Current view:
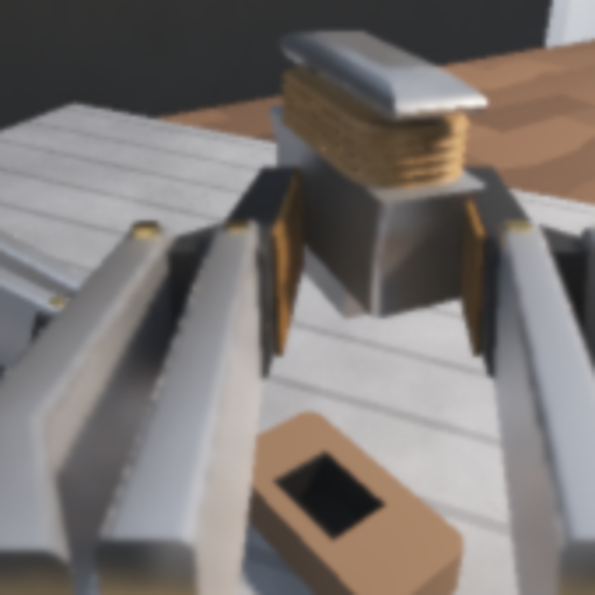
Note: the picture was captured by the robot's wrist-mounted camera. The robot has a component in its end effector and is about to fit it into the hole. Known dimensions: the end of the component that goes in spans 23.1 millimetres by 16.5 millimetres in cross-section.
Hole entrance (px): x=328, y=492
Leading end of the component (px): x=353, y=288
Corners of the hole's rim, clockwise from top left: x=275, y=481, x=324, y=452, x=382, y=504, x=332, y=538
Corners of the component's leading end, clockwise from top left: x=303, y=272, x=361, y=260, x=406, y=305, x=344, y=320
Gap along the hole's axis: 61 mm
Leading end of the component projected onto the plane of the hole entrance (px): x=337, y=494
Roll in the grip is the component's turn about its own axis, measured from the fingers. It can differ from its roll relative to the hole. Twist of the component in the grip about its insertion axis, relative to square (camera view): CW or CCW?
CCW
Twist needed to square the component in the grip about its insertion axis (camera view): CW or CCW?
CW
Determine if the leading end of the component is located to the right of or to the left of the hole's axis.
Right
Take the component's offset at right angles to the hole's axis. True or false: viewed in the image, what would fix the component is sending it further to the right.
False
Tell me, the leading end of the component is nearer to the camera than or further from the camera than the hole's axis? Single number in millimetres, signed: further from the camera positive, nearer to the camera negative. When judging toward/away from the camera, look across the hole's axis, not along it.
0
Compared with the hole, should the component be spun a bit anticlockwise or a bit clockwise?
anticlockwise
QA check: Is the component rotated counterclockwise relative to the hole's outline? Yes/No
No
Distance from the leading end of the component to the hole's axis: 2 mm
